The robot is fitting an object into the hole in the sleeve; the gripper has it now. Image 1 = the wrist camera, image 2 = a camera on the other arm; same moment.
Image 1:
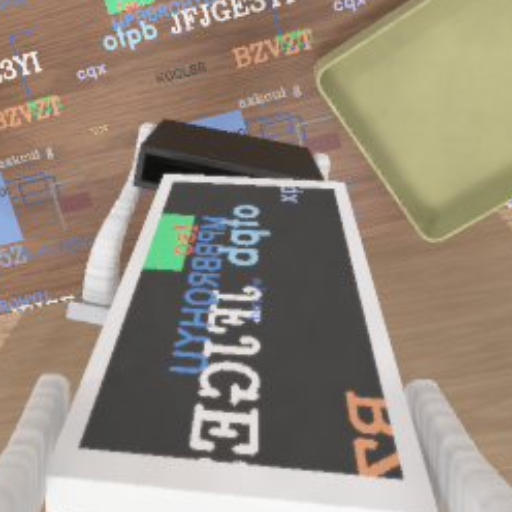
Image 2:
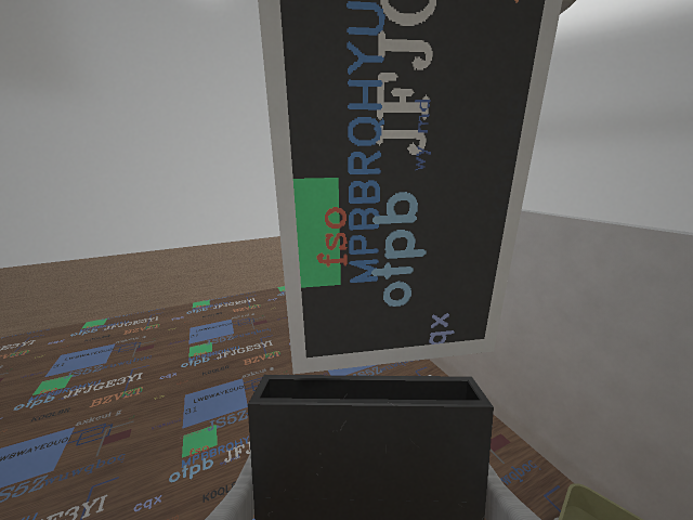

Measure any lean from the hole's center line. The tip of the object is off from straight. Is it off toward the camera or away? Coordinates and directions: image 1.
toward
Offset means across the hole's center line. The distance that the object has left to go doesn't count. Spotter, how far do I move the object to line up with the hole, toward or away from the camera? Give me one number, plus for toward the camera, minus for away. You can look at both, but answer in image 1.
-1.7 mm
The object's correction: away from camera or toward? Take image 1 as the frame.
Away from the camera.
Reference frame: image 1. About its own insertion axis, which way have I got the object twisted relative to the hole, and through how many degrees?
Counterclockwise, through 10 degrees.
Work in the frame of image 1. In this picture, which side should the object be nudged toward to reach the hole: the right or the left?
It should be nudged toward the left.
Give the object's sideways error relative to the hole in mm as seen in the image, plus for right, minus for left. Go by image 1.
+8.1 mm
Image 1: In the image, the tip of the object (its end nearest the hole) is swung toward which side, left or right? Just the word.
right
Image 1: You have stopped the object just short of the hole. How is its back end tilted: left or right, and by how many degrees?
Left, 2°
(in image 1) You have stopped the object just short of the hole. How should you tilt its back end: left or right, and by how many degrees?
Right, 2°
